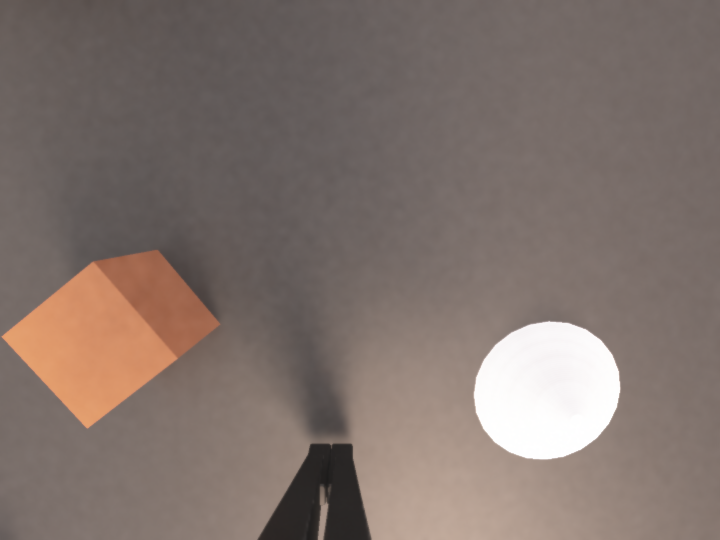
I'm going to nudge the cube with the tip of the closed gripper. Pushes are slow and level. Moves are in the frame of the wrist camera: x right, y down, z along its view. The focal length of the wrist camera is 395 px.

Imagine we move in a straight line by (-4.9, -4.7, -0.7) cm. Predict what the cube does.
It slides, and turns counterclockwise by about 25° (seen from above).

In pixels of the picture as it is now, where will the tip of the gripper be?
(188, 324)

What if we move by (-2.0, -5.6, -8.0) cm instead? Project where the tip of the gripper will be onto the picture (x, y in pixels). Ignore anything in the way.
(167, 329)
